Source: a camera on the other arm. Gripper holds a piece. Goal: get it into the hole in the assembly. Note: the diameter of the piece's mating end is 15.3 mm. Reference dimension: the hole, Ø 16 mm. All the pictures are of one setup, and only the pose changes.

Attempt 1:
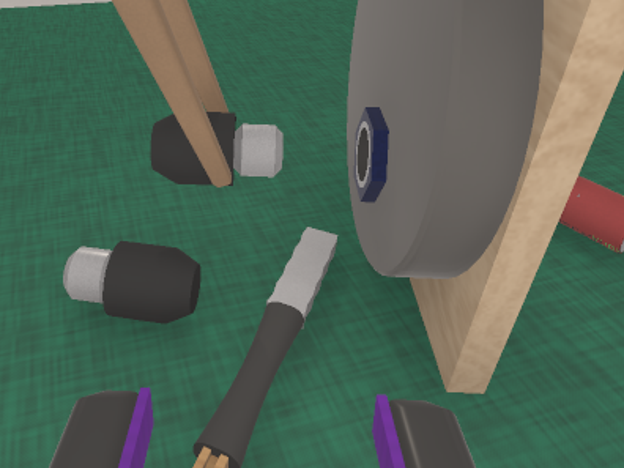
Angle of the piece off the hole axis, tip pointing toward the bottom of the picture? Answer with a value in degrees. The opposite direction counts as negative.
0
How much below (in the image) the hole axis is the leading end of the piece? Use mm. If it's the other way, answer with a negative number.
0.0
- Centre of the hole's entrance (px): (362, 154)

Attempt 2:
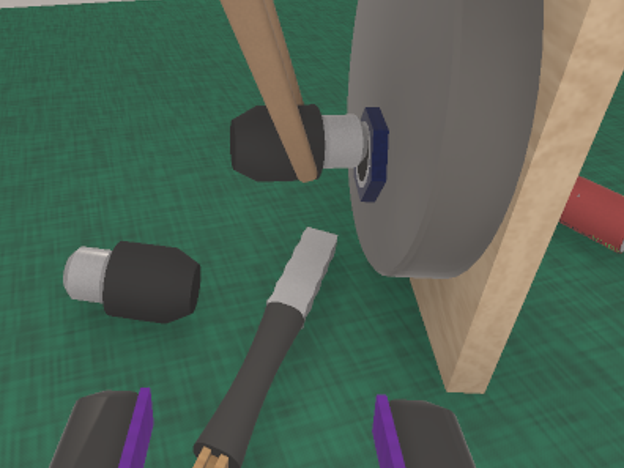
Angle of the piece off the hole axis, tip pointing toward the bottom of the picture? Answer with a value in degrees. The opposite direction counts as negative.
-4
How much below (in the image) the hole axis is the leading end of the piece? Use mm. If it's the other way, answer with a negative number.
-4.0
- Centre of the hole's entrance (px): (362, 154)

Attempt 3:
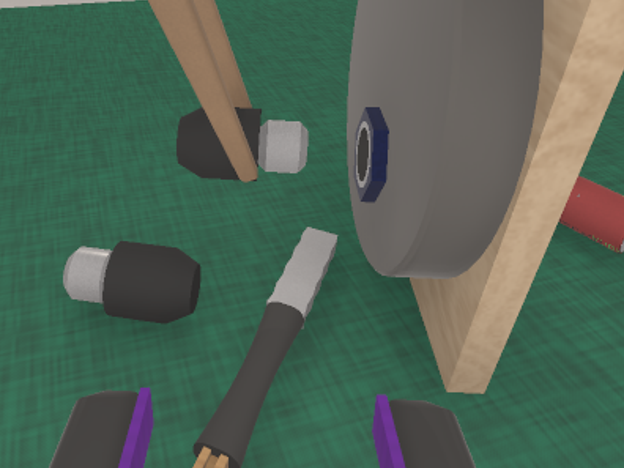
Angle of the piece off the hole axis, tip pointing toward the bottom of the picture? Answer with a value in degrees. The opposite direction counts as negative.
1
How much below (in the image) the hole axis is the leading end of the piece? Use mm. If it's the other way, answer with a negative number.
-1.3
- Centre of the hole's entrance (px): (362, 154)

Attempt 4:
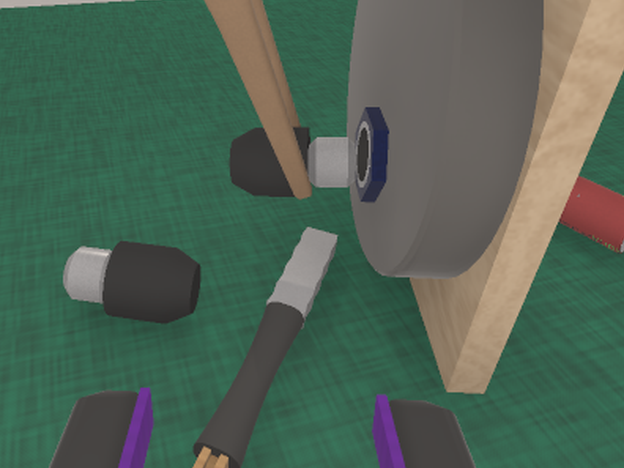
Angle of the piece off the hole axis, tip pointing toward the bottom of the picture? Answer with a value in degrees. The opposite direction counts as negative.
-2
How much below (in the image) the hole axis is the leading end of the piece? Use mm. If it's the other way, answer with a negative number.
2.5
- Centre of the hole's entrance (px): (362, 154)

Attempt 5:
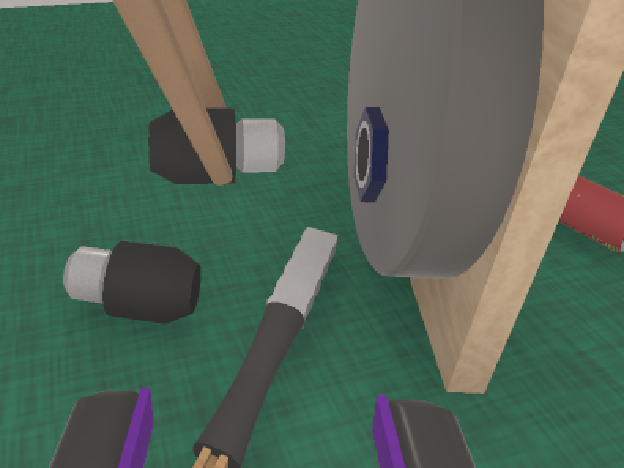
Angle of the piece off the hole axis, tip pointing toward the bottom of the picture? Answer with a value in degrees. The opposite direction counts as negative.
-3
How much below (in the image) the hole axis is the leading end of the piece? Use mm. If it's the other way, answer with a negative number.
-1.8
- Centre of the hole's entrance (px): (362, 154)

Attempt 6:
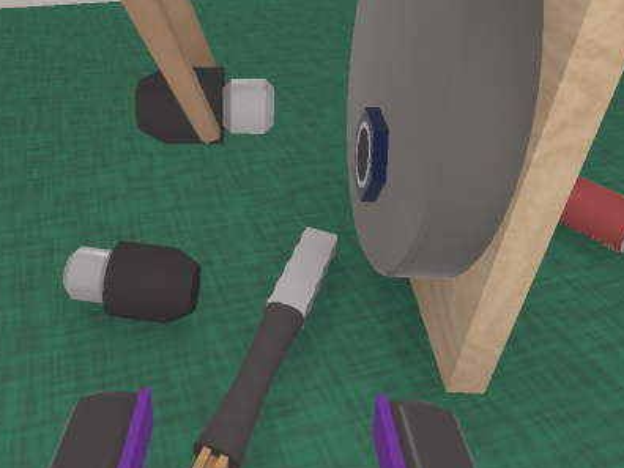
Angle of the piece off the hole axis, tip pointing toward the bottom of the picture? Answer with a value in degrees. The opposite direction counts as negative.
-2
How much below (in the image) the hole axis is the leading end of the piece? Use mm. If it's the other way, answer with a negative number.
-12.8
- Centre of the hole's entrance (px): (362, 154)

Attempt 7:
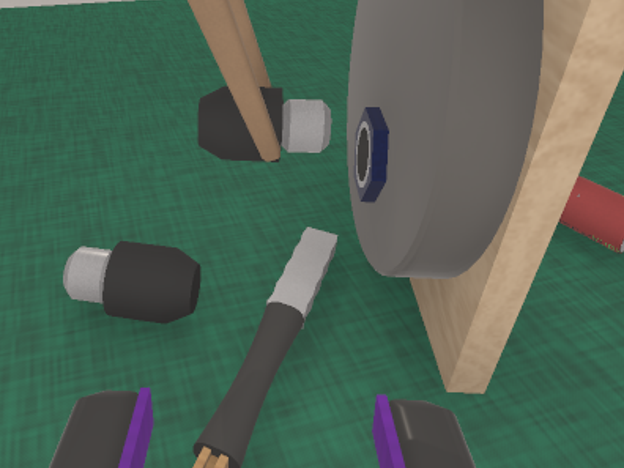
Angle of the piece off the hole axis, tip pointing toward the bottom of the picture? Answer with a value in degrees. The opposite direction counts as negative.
0
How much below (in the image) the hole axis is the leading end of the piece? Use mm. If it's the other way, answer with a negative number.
-7.7
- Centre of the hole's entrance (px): (362, 154)

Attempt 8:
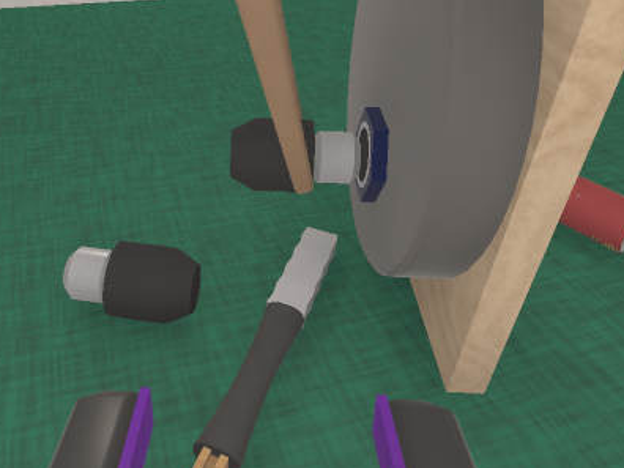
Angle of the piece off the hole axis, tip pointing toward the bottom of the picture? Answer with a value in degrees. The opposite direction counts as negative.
0
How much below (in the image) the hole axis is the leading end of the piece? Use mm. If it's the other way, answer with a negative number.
1.2
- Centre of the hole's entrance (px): (362, 154)
